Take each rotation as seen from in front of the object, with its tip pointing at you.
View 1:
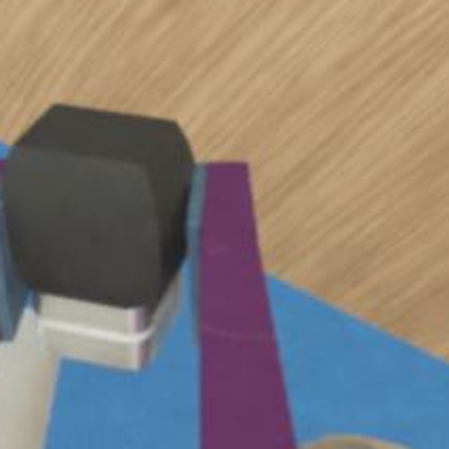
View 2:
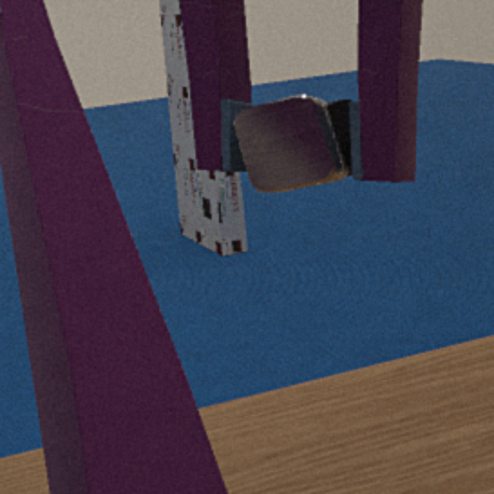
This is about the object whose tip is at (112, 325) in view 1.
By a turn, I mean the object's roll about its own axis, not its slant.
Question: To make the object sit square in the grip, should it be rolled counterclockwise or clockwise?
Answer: Clockwise
